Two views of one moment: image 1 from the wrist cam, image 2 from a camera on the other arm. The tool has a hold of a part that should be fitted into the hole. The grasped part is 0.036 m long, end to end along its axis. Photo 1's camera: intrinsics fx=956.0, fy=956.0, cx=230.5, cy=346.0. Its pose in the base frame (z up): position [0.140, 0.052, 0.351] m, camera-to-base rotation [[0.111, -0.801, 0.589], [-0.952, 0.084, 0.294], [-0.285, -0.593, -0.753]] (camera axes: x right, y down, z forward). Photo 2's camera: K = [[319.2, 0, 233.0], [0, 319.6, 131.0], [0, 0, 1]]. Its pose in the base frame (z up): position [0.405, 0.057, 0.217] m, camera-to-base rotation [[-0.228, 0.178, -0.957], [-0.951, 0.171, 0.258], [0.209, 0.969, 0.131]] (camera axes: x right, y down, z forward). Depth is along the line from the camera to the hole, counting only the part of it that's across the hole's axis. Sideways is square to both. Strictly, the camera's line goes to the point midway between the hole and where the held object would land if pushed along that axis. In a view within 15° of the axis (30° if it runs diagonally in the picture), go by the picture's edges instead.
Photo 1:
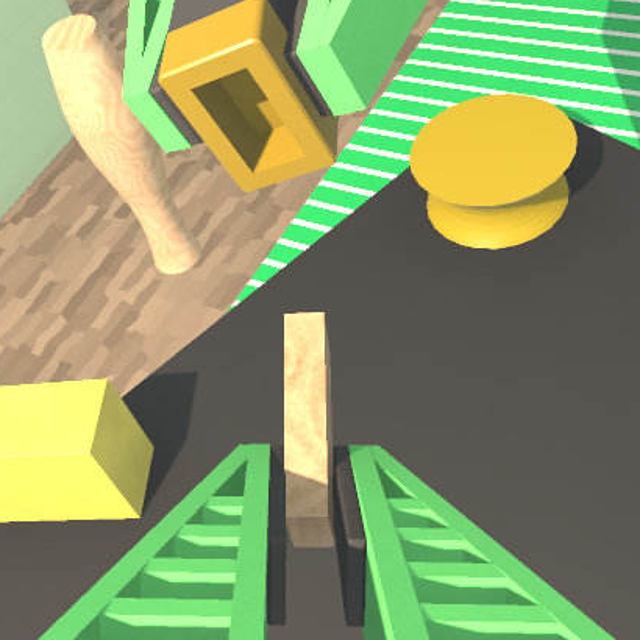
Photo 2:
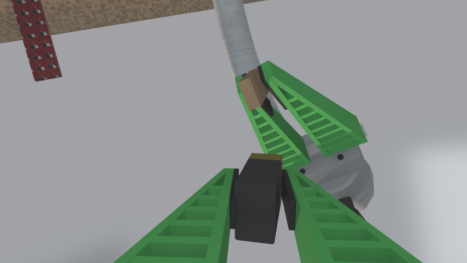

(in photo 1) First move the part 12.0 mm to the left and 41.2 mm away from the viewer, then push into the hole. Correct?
Not yet. That move goes the wrong way. Swing the part's tail end 4° to the left and 6° toward the viewer, pivoting on its tip. Twist it 21° anticlockwise, as seen from its tail end. Shift the part 12.0 mm to the left and 41.2 mm toward the viewer. Then push it straight in.

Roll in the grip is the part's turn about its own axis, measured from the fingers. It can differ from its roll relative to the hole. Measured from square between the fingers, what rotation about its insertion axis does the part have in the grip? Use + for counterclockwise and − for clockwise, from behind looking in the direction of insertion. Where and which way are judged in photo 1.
7°

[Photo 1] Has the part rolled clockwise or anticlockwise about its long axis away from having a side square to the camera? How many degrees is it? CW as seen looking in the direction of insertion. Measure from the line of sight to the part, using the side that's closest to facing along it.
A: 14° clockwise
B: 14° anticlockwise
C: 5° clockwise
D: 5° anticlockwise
D
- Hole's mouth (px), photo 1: [250, 123]
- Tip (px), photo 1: [308, 335]
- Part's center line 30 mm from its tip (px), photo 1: [309, 498]
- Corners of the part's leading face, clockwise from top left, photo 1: [284, 313], [324, 311], [330, 355], [293, 356]
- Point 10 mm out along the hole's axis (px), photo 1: [244, 174]
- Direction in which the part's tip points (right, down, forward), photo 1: [0.03, -0.88, 0.47]
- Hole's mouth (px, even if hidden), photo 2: [266, 177]
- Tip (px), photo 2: [249, 94]
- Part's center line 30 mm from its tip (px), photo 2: [258, 82]
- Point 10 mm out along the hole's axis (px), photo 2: [268, 170]
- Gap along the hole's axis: 8.0 mm
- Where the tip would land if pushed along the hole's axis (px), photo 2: [246, 96]
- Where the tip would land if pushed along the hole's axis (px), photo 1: [310, 298]

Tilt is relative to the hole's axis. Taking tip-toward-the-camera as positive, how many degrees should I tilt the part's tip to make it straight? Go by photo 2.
6 degrees

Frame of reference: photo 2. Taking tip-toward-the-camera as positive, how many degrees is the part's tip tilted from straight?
-6 degrees
